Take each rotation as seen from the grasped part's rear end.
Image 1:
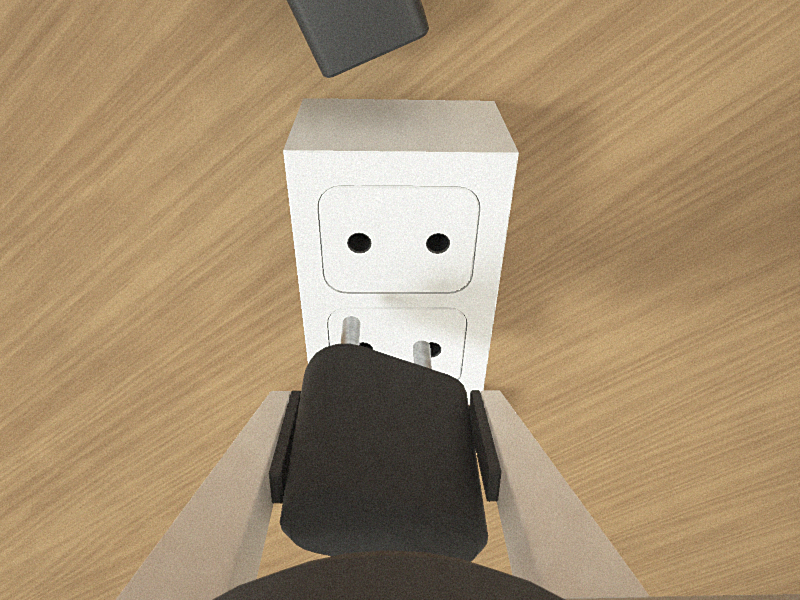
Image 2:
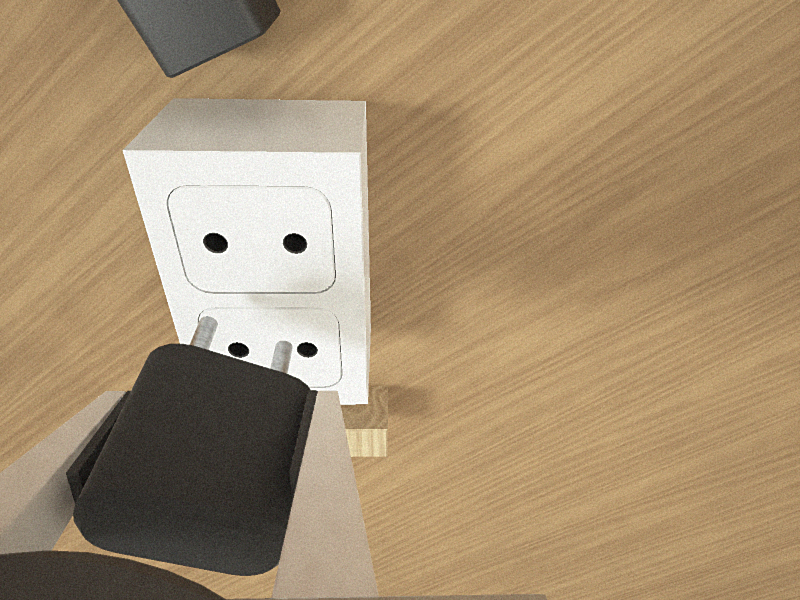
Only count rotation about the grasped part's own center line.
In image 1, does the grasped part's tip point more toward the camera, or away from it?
away
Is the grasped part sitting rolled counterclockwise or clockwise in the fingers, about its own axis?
clockwise
